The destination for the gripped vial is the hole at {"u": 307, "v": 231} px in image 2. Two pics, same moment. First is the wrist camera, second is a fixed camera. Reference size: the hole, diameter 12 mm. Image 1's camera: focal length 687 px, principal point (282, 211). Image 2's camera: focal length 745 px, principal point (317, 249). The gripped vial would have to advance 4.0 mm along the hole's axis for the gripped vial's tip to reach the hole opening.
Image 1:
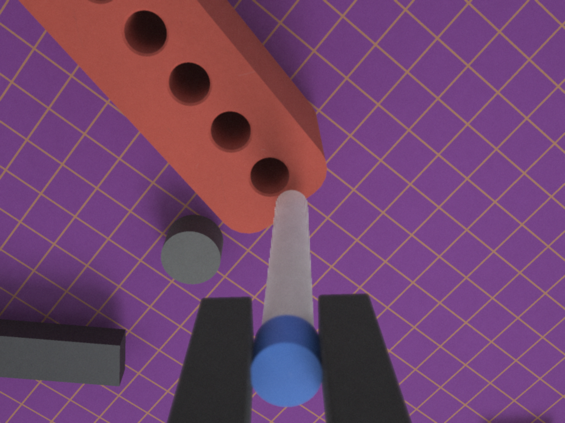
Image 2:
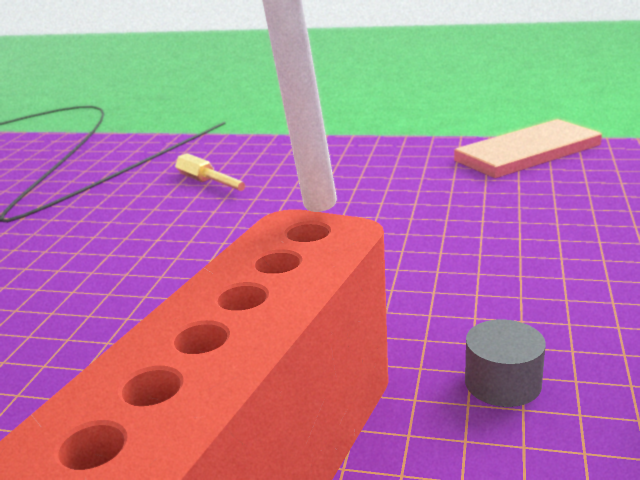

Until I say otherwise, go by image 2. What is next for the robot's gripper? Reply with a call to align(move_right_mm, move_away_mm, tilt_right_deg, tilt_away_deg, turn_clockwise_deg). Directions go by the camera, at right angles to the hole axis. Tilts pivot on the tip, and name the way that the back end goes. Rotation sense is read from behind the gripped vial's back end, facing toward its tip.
align(-4.3, -9.3, 6, 5, 0)
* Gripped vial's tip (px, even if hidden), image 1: (291, 204)
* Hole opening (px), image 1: (269, 176)
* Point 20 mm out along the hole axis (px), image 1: (269, 202)
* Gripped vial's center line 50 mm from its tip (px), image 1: (289, 263)
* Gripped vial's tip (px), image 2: (320, 204)
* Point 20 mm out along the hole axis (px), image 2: (302, 165)
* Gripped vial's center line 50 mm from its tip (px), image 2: (288, 35)
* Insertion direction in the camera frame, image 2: [0.07, 0.88, 0.46]
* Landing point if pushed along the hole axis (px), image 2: (321, 216)
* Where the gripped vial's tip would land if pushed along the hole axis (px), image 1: (291, 199)
